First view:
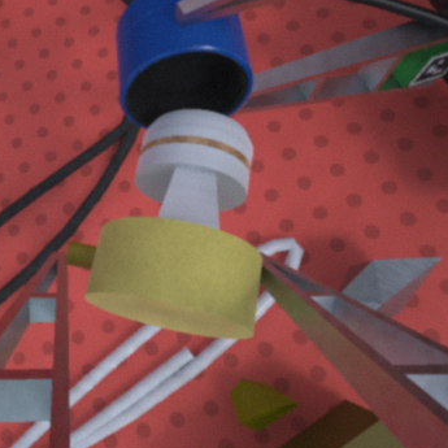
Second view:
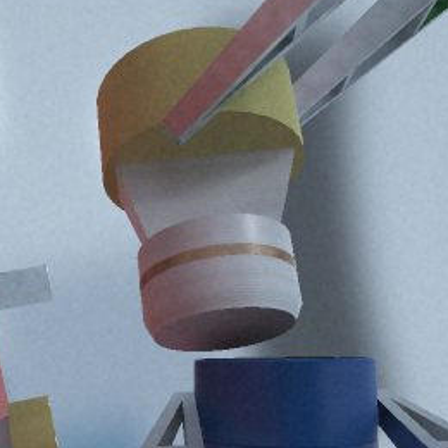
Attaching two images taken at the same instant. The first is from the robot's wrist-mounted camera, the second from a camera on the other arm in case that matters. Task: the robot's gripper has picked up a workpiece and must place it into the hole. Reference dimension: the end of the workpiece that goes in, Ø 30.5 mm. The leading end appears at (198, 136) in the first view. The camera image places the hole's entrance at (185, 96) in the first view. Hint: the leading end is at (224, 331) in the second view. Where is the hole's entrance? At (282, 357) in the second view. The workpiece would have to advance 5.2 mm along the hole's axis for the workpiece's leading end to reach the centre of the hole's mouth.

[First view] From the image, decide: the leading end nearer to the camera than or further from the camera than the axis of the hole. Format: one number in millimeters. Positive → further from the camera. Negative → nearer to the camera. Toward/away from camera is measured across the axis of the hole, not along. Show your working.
The first view: leading end at (198, 136), hole at (185, 96)
The second view: leading end at (224, 331), hole at (282, 357)
Let g be the gap along the axis, d the offset away from the first view's camera, and s the offset to the right in the first view
s ≈ 1.9 mm
In the first view it looks 12.0 mm out along the axis: 0.79 g + 0.62 d - 0.01 s = 12.0
In the second view it looks -10.7 mm across the axis (right is positive): -0.9 d + 0.43 s = -10.7
Solving: g = 5.2 mm, d = 12.8 mm
Answer: 12.8

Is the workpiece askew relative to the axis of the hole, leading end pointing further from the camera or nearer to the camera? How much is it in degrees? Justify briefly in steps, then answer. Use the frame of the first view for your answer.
If it were straight, the workpiece would be seen about 57° from end-on
It's seen about 59° from end-on
Its tail end leans 59 - 57 = 2° further from the camera, so its leading end points nearer to the camera
Answer: nearer, 2°

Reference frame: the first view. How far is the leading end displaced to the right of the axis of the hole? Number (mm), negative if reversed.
1.9
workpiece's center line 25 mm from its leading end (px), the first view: (183, 216)
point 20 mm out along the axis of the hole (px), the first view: (194, 159)
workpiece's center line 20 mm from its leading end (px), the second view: (211, 237)
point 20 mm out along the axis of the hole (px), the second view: (279, 257)
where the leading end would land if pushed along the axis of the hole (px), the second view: (224, 359)
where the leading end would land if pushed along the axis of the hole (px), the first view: (195, 121)
